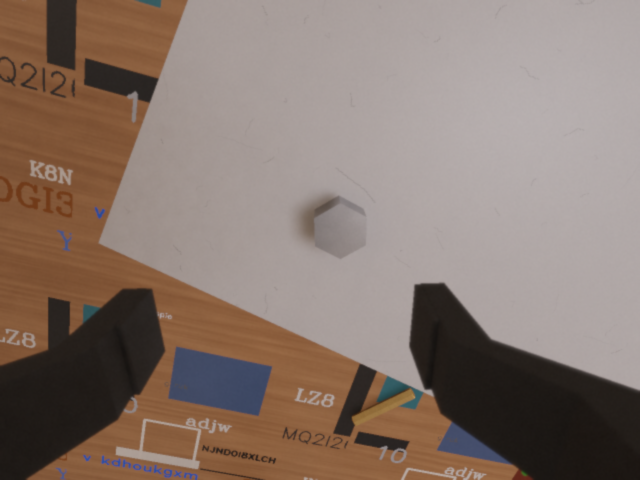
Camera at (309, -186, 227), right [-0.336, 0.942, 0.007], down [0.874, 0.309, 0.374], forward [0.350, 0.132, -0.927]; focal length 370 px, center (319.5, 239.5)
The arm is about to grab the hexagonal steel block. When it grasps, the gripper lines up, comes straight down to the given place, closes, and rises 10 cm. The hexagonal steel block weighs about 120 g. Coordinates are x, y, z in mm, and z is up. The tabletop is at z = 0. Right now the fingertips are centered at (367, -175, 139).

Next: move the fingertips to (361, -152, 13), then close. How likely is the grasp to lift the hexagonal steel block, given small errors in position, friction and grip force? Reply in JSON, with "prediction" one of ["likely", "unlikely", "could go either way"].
{"prediction": "could go either way"}

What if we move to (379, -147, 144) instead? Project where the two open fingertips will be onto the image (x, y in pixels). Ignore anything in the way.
(242, 388) and (484, 384)

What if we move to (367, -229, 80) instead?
(84, 199) and (256, 196)

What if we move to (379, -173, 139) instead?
(156, 354) and (397, 350)
